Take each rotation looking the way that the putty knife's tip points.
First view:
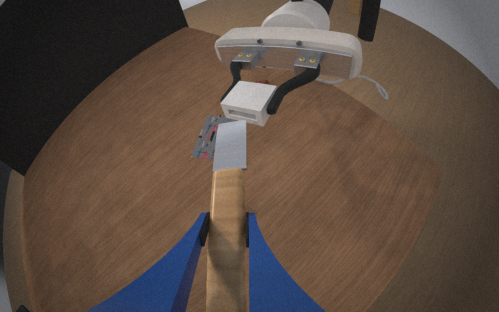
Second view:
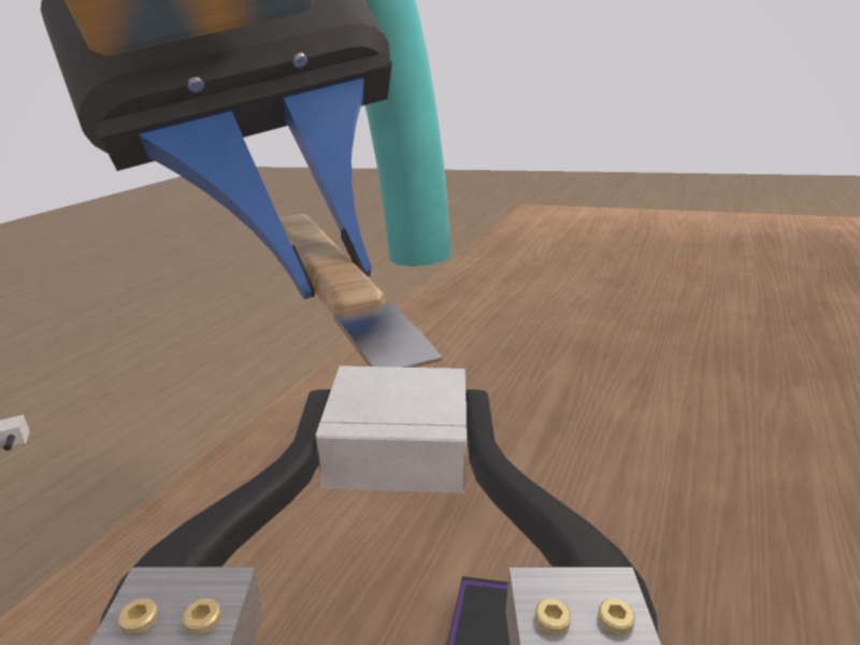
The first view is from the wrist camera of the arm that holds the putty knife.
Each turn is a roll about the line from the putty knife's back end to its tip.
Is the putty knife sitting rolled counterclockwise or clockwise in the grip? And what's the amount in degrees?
Counterclockwise, 10°

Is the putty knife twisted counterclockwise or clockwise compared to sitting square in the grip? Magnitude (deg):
Counterclockwise, 10°
